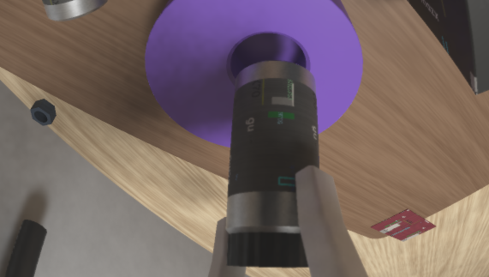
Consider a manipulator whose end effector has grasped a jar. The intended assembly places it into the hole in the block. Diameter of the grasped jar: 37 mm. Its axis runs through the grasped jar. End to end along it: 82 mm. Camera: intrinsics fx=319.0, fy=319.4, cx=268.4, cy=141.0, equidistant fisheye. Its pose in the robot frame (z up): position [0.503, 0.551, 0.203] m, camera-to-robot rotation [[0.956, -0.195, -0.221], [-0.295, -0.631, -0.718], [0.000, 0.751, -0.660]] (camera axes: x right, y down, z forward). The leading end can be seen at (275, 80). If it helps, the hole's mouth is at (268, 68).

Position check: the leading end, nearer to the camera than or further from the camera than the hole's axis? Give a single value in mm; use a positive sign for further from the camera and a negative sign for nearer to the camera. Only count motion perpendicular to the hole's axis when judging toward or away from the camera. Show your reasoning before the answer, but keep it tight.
Leading end at (275, 80), hole at (268, 68)
Gap along the axis ≈ 16.6 mm
Pushed straight in, it lands at (274, 60)
Its miss has a component of 7.2 px nearer to the camera
Scale that way ≈ 1.6 px/mm
Offset = 7.2 / 1.6 = 4.5 mm
So: -4.5
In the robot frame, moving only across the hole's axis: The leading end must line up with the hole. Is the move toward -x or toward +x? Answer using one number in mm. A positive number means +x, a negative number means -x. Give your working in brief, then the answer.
Move to the right ≈ -3.4 mm, along [0.96, -0.28, 0.00]
Move further from the camera ≈ 4.5 mm, along [-0.28, -0.96, 0.00]
x: -3.4 × 0.96 + 4.5 × -0.28 = -4.5 mm
So: -4.5
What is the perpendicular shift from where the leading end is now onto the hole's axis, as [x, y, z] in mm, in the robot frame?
[-4.5, -3.3, 0.0]
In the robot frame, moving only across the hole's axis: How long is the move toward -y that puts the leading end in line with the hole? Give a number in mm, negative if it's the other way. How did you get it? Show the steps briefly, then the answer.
Move to the right ≈ -3.4 mm, along [0.96, -0.28, 0.00]
Move further from the camera ≈ 4.5 mm, along [-0.28, -0.96, 0.00]
y: -3.4 × -0.28 + 4.5 × -0.96 = -3.4 mm
So: 3.4
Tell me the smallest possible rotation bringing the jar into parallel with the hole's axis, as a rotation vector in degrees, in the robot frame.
[-18, 7, 0]
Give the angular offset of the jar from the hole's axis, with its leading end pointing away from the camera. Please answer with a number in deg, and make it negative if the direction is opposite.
-20
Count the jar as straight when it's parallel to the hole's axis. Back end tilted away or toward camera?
away
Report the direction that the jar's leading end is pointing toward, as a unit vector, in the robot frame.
[0.12, 0.31, -0.94]
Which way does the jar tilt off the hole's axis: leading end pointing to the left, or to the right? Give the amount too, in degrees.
1 degree right
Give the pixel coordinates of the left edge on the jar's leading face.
(240, 80)
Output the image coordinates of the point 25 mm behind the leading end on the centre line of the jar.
(274, 130)
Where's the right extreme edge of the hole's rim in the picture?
(306, 67)
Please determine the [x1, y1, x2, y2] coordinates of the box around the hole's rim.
[230, 35, 306, 96]
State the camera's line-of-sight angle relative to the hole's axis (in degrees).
36
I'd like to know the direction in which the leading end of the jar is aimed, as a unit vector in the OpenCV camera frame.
[0.02, -0.93, 0.37]
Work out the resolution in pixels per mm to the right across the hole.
1.9
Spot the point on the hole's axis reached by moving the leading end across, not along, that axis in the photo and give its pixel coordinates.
(268, 88)
